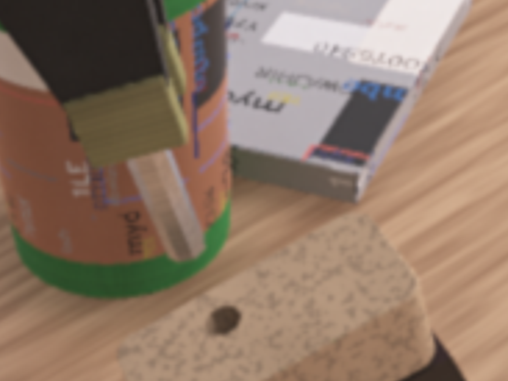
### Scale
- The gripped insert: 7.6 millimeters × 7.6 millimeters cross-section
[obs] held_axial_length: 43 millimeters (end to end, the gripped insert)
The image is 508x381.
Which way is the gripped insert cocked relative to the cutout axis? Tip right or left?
Left
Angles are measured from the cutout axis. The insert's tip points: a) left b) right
a
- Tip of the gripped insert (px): (186, 247)
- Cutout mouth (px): (222, 320)
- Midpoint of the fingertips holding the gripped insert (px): (140, 122)
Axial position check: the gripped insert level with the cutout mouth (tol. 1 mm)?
No
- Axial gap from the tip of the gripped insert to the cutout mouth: 22.1 mm
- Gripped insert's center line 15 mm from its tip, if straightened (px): (160, 193)
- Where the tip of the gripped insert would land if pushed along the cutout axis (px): (220, 316)
